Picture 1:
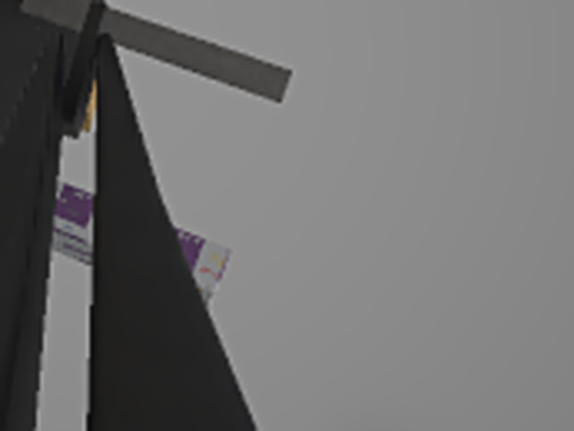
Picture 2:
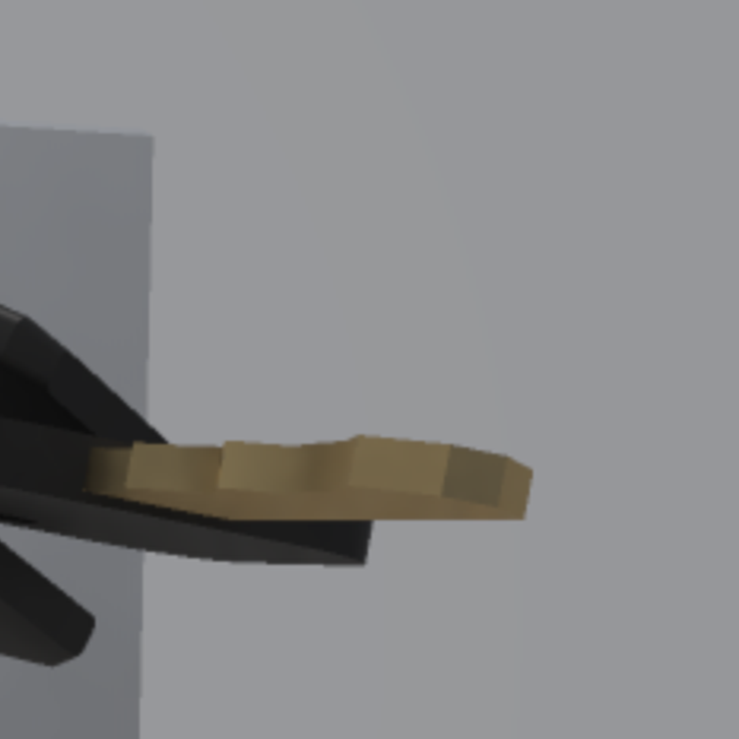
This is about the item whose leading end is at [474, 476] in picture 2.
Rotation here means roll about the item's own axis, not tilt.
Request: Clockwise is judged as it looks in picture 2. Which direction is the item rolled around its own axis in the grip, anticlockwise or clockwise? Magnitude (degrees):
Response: anticlockwise, 16°
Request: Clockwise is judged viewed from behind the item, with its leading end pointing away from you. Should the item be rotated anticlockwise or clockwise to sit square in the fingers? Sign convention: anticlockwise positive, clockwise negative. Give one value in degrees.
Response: 16
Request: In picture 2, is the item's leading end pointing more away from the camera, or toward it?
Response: toward
